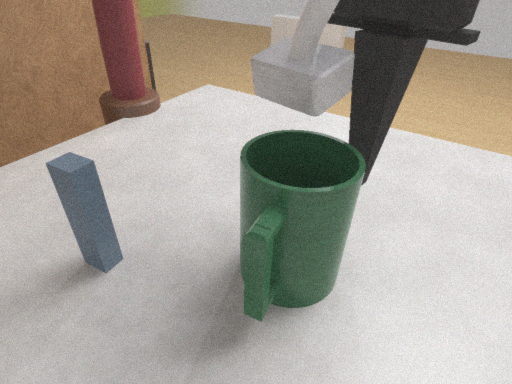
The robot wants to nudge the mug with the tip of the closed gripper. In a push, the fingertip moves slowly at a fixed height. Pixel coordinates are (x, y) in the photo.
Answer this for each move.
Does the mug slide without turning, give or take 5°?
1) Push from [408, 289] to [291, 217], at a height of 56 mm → Yes
